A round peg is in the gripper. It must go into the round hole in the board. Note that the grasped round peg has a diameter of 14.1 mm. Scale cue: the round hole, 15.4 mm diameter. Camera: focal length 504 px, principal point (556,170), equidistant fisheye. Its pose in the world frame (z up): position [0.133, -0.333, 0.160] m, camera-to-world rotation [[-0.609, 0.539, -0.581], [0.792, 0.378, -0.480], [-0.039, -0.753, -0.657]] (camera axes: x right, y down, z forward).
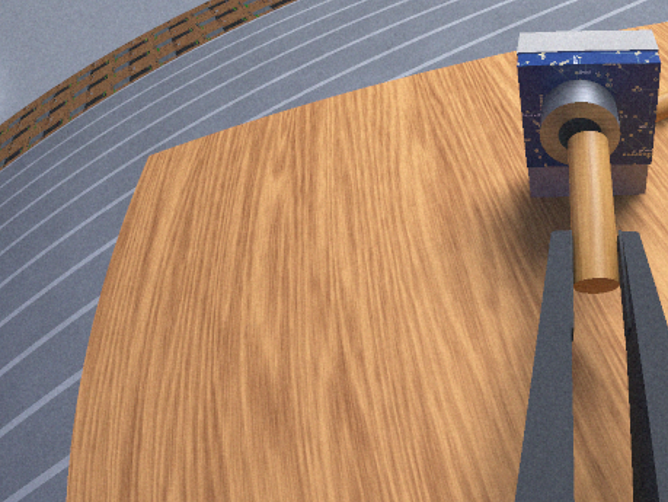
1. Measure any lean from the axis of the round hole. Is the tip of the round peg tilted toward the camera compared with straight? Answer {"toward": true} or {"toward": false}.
{"toward": true}

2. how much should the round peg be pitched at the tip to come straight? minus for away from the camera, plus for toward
-16°

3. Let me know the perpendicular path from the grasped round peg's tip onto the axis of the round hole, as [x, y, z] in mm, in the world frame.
[1.6, -2.2, 1.8]

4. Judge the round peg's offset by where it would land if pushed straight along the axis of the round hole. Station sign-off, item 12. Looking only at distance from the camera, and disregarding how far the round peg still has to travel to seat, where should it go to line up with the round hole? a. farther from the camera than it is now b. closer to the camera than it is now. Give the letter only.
b

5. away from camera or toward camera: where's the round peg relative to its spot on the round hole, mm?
away from camera, 2.0 mm

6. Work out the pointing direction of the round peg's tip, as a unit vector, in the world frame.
[-0.76, -0.59, 0.27]

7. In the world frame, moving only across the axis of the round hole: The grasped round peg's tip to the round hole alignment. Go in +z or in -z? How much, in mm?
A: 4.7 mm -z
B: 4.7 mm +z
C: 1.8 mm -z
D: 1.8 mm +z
D

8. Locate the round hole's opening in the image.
(580,135)

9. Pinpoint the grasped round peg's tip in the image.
(588,143)

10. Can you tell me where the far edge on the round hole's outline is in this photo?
(581,152)

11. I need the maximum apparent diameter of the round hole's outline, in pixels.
44

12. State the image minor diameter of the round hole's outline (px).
35

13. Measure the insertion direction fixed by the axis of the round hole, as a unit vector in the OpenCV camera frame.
[0.01, -0.66, 0.75]

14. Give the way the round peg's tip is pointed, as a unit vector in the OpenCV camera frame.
[-0.02, -0.84, 0.54]

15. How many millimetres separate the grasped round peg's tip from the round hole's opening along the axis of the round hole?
2.1 mm

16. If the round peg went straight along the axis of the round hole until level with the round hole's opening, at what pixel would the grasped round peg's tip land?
(587,139)

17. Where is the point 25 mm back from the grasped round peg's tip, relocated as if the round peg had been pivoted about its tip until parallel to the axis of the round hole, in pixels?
(591,192)
